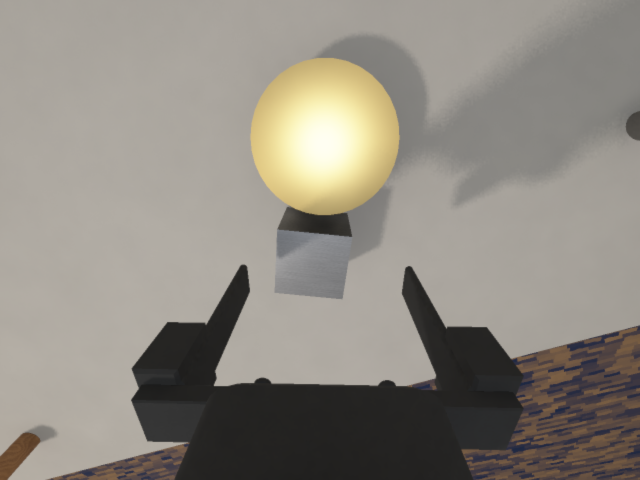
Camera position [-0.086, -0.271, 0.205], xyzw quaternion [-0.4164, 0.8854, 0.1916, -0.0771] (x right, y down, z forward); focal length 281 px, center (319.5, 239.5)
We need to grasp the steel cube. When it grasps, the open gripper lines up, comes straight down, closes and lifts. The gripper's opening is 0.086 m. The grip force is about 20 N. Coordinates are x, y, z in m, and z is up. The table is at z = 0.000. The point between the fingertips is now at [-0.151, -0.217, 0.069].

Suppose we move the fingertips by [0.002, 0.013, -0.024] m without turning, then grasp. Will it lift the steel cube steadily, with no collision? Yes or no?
No
